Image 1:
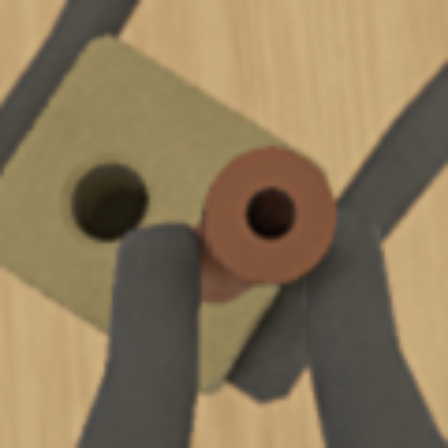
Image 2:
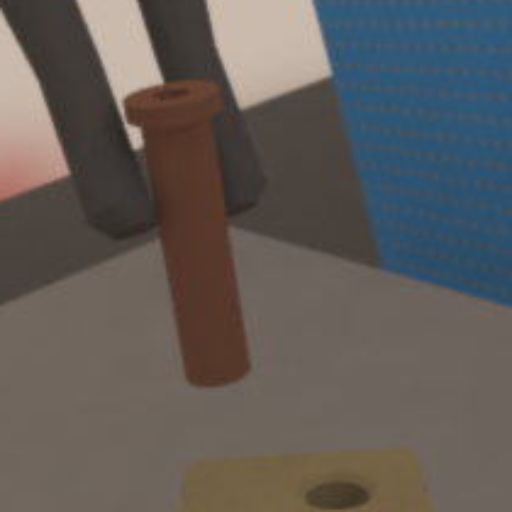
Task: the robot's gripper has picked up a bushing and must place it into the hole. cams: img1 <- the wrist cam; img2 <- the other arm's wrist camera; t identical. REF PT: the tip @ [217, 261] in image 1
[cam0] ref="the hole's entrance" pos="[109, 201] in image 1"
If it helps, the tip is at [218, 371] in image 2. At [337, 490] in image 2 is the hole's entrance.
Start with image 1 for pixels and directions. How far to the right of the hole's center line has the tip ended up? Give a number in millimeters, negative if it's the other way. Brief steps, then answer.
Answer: Tip at [217, 261], hole at [109, 201]
Gap along the axis ≈ 14.4 mm
Pushed straight in, it lands at [220, 275]
Its miss has a component of 115.7 px right
Scale that way ≈ 10.99 px/mm
Offset = 115.7 / 10.99 = 10.5 mm
So: +10.5
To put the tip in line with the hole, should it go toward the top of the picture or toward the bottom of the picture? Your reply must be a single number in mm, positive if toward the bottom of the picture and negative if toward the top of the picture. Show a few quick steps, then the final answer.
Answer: Tip at [217, 261], hole at [109, 201]
Gap along the axis ≈ 14.4 mm
Pushed straight in, it lands at [220, 275]
Its miss has a component of 73.5 px toward the bottom of the picture
Scale that way ≈ 11.36 px/mm
Offset = 73.5 / 11.36 = 6.5 mm
So: -6.5
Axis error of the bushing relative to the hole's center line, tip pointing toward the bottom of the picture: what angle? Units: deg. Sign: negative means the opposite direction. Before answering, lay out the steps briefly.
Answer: Tip at [217, 261]
30 mm back along its center line: [269, 215]
If it were straight, that would be at [209, 224]
The difference has a component of 10.5 px toward the top of the picture
At about 14.72 px/mm, that's 10.5 / 14.72 = 0.7 mm
Its rear end leans asin(0.7 / 30) = 1° that way, so its tip points toward the bottom of the picture
So: +1
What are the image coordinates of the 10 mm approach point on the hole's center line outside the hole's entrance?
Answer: [101, 187]
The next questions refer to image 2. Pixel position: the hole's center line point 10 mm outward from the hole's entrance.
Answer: [335, 405]
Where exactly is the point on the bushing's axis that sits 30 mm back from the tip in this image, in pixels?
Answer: [171, 100]
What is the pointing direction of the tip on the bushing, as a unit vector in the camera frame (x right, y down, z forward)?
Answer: [0.09, 0.93, 0.35]
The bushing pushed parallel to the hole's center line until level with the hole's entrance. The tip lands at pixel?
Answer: [223, 495]
